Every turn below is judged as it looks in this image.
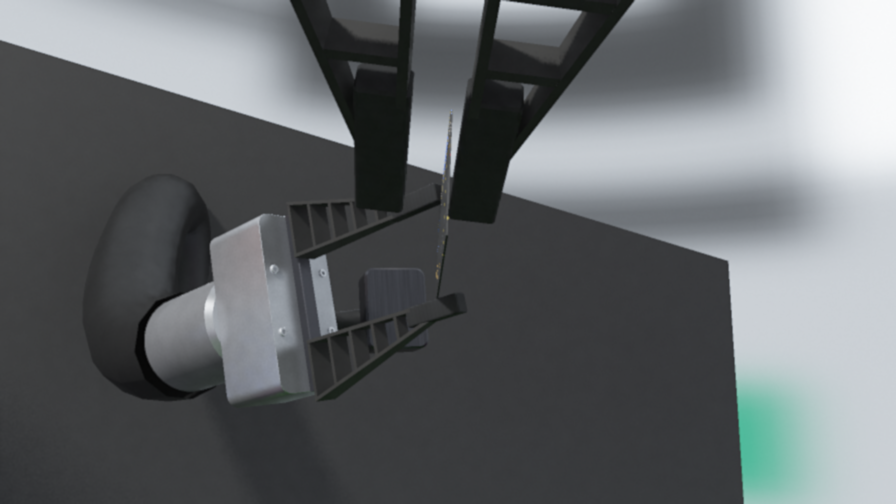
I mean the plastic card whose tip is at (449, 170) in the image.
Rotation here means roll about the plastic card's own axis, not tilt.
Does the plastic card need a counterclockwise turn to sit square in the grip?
yes
